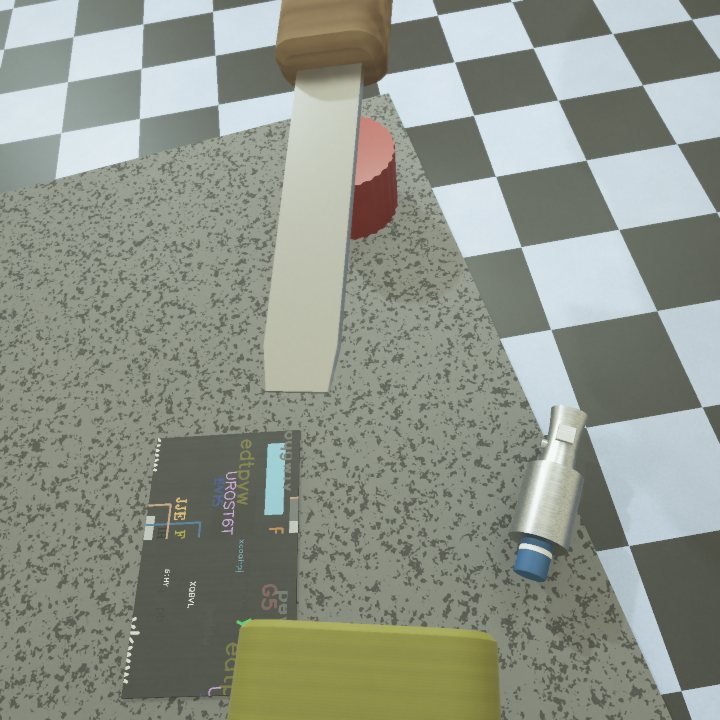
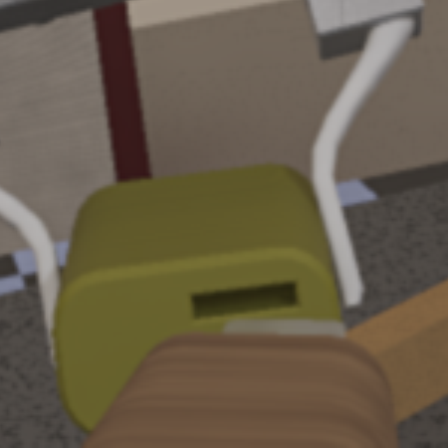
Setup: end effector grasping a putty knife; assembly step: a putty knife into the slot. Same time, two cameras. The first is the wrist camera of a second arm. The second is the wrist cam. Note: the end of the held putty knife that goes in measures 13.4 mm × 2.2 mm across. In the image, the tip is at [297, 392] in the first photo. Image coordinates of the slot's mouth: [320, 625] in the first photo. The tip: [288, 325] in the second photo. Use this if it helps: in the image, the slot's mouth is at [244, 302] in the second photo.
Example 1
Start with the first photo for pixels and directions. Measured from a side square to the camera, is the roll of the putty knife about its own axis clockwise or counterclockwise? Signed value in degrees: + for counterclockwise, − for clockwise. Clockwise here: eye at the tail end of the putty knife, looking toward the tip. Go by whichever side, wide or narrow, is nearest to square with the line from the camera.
-20.8
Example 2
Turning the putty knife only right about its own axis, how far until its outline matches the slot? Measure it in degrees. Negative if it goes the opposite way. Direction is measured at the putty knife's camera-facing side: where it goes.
7.1
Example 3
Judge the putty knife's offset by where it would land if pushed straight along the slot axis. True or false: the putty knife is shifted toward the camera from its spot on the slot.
True
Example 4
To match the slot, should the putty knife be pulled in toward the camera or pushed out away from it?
Pushed out
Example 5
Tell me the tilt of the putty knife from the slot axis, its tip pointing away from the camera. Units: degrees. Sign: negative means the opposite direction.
13.1
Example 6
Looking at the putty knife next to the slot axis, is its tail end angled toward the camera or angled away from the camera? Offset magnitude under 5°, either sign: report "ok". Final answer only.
toward
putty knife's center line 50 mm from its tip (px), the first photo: [323, 137]
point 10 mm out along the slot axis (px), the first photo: [326, 558]
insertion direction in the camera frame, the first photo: [-0.06, 0.87, -0.48]
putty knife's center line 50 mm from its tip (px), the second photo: [270, 396]
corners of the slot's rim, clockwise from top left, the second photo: [190, 297], [294, 283], [298, 307], [193, 320]
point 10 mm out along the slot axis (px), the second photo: [245, 329]
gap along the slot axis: 35.3 mm
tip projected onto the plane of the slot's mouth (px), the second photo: [277, 228]
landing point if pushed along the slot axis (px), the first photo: [270, 616]
